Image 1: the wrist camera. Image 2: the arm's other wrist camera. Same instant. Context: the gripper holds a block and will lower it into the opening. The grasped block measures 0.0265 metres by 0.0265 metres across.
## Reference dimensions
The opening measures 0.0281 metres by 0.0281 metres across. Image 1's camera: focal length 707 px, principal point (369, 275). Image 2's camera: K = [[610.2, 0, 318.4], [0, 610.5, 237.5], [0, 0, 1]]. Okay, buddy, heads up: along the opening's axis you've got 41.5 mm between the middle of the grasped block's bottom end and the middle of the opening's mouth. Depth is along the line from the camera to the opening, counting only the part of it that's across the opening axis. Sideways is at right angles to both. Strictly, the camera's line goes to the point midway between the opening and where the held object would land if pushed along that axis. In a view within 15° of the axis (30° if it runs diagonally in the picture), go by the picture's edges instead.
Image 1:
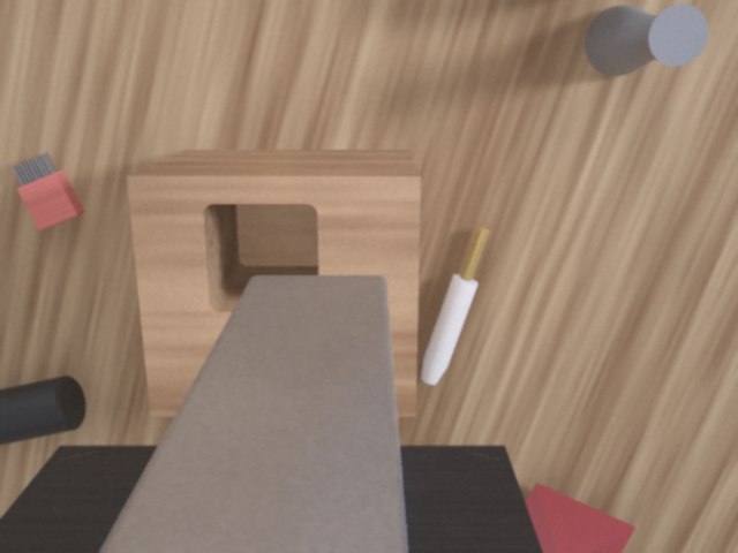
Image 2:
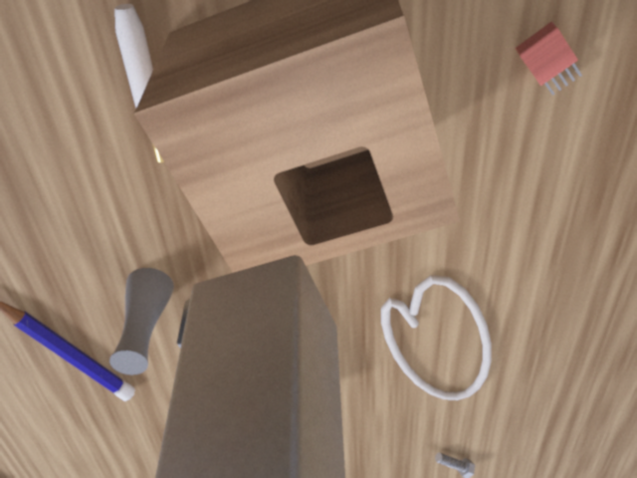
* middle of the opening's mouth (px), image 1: (262, 259)
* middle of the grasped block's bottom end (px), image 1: (319, 339)
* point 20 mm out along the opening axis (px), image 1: (249, 282)
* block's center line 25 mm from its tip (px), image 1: (308, 396)
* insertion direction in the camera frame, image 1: [0.00, -0.29, 0.96]
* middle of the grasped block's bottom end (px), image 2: (267, 307)
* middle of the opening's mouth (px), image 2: (335, 199)
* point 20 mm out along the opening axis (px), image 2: (338, 244)
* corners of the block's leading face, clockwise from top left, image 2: (189, 284), (299, 252), (338, 329), (239, 355)
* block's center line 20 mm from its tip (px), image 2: (262, 377)
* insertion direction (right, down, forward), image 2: [-0.02, -0.64, 0.77]
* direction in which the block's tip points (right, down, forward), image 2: [-0.02, -0.64, 0.77]
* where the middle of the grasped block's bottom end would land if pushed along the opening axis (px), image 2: (273, 202)
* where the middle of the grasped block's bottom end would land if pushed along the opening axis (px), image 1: (330, 278)

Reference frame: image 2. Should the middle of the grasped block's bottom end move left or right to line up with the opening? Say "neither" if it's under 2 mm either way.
right

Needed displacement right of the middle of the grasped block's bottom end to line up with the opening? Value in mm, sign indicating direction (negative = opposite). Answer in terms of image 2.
17.7

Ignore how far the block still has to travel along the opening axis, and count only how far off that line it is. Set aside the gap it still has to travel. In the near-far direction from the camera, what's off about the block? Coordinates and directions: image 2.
It's too far from the camera.

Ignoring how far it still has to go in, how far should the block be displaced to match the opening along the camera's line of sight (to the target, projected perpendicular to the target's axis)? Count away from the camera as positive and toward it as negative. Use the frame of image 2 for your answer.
-1.3 mm
